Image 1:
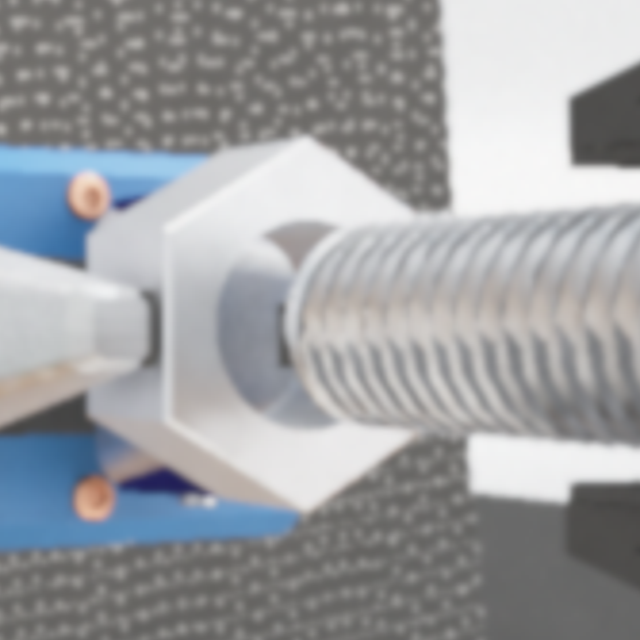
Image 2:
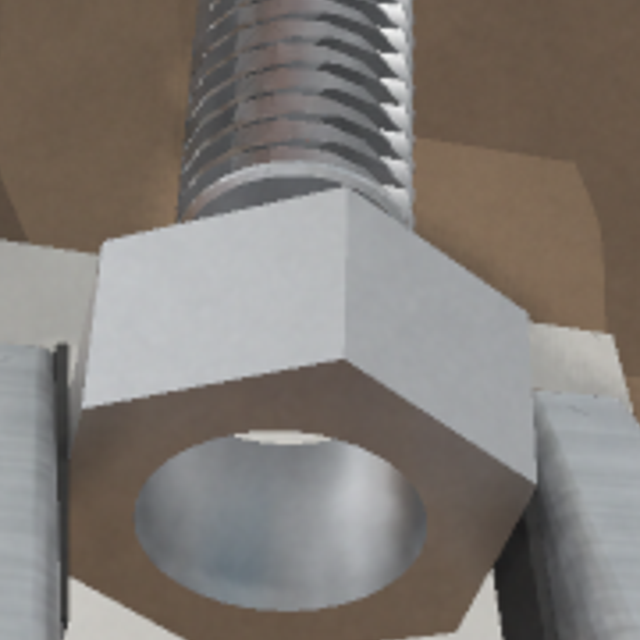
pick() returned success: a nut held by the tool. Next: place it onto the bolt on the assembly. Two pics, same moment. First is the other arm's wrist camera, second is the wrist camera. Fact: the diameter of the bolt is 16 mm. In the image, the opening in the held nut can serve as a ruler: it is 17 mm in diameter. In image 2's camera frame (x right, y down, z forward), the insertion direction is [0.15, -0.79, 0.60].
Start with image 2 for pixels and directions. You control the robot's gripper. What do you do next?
It's lined up and straight, so guide it straight on.
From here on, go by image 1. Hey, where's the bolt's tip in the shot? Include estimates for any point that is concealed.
(370,325)
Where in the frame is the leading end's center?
(309,325)
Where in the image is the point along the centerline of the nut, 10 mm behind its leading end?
(244,325)
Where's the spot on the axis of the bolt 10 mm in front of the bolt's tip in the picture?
(299,325)
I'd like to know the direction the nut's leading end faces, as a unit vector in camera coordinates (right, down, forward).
[0.38, 0.00, -0.93]
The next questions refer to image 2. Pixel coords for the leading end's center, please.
(285,356)
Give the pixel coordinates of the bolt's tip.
(291,259)
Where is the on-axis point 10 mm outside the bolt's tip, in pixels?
(285,371)
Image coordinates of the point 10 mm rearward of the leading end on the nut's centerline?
(280,478)
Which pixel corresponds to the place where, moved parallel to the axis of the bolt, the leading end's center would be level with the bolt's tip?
(290,259)
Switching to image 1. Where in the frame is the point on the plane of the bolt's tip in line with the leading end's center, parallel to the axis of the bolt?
(371,325)
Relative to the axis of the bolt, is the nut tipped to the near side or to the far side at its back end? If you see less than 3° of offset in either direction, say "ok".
ok
